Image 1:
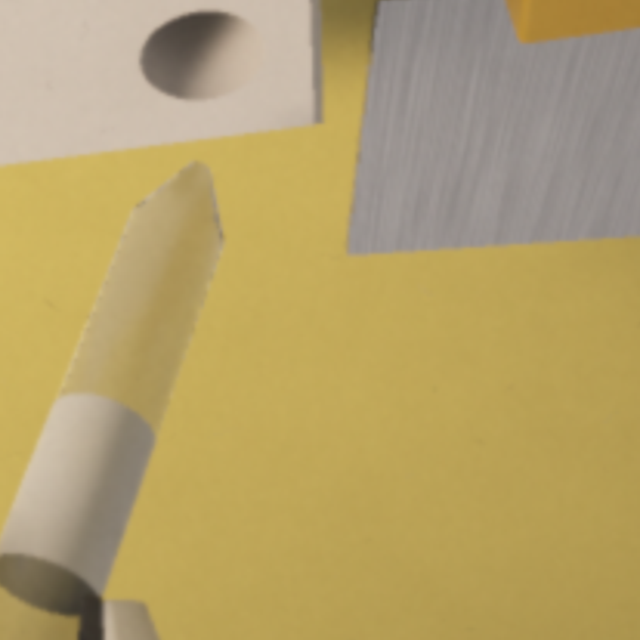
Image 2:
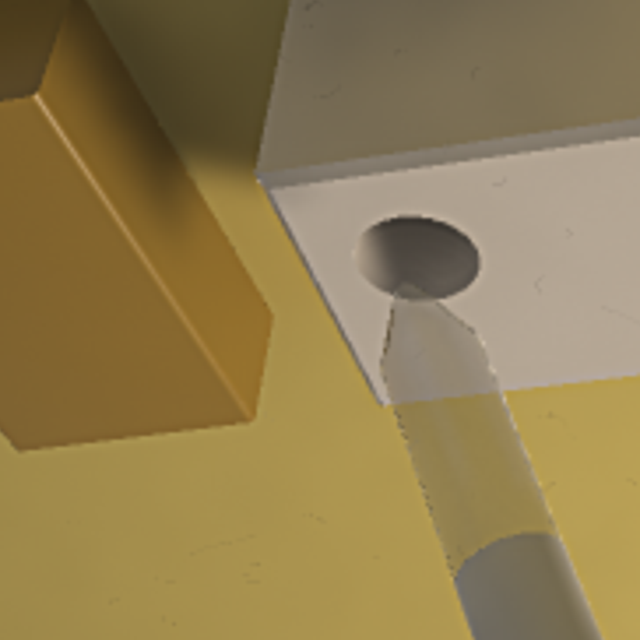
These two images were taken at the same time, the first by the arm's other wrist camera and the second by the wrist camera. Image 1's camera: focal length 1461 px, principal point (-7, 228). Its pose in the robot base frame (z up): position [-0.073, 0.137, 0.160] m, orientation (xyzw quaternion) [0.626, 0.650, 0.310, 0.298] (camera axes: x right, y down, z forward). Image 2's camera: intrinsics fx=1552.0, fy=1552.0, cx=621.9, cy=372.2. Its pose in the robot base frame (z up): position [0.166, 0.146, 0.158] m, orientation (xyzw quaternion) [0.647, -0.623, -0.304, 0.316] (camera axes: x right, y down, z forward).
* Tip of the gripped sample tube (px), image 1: (199, 169)
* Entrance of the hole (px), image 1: (202, 57)
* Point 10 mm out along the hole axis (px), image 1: (210, 123)
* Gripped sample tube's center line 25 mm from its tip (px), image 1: (132, 347)
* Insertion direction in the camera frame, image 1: [0.00, -0.78, 0.63]
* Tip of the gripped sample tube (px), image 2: (406, 291)
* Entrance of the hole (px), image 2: (417, 259)
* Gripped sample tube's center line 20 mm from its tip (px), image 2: (463, 441)
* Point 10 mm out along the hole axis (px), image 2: (409, 330)
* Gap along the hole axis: 11 mm
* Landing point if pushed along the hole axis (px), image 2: (415, 216)
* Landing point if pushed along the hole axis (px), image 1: (191, 100)
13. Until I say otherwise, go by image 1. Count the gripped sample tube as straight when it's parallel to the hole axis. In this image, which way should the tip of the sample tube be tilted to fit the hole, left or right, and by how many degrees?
Left, 20 degrees
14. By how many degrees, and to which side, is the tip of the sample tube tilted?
20° to the right
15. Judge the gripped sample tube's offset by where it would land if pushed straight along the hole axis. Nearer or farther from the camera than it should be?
farther
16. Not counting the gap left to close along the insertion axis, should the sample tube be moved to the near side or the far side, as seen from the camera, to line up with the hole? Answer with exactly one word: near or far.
near
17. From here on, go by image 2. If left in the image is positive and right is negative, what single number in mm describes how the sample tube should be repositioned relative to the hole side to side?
-1 mm
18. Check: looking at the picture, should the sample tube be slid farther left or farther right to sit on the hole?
Farther right
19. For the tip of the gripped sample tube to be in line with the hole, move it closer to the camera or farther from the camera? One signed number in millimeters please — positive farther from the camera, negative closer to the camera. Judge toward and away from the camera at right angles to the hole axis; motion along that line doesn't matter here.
+7
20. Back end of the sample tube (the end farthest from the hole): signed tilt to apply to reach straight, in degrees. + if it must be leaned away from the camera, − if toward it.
4°
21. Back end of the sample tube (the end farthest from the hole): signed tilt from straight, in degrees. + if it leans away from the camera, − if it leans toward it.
-4°
